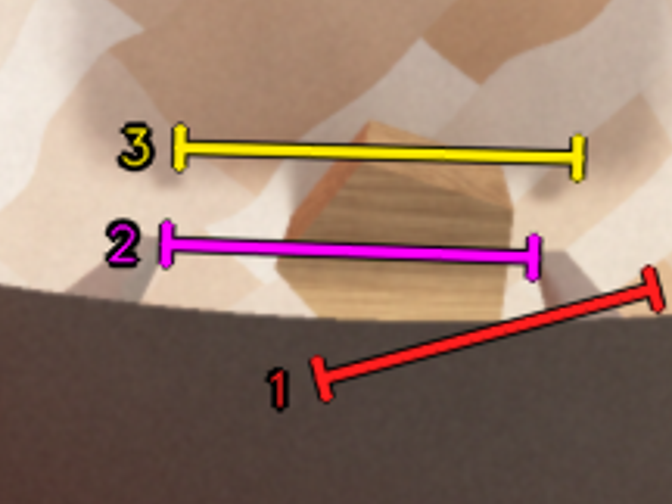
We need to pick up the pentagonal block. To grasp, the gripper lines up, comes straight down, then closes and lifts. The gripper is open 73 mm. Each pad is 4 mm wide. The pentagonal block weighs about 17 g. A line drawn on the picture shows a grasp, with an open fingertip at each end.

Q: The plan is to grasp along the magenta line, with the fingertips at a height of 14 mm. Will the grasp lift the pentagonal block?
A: Yes.
